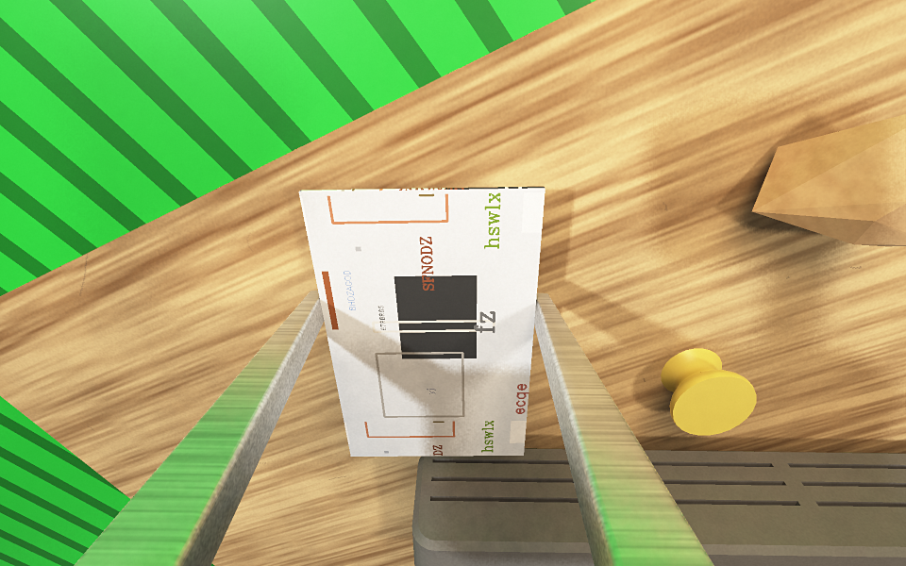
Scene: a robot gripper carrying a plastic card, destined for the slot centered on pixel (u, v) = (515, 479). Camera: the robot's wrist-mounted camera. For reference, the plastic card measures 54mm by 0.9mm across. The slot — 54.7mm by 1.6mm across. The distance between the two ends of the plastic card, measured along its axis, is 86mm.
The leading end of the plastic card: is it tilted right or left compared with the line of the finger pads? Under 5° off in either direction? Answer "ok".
ok
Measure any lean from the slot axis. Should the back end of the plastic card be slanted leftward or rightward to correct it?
It should be slanted rightward.
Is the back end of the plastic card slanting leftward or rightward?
It slants leftward.
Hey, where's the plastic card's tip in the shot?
[437, 455]
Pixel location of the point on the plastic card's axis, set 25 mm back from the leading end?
[433, 395]
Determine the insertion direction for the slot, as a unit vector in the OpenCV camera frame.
[-0.01, 0.86, 0.50]
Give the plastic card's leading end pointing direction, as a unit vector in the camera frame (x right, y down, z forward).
[0.02, 0.86, 0.50]
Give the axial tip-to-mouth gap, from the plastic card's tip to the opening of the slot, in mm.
11
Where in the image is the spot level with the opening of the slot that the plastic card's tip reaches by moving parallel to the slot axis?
[437, 478]
